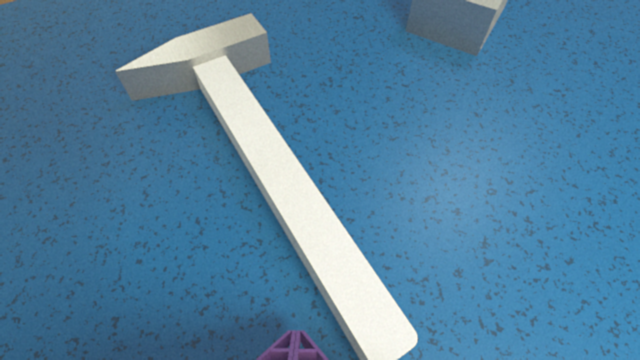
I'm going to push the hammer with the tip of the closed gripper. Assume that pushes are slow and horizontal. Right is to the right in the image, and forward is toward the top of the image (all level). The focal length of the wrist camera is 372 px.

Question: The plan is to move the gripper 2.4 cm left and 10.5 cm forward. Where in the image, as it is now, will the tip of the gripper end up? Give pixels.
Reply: (261, 147)

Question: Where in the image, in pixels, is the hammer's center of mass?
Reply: (216, 68)

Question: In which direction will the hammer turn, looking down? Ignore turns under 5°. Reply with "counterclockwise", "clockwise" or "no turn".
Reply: counterclockwise

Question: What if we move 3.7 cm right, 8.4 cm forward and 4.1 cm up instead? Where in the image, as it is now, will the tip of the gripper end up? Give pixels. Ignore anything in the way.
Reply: (376, 128)

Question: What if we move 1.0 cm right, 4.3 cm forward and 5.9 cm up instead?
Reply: (320, 181)
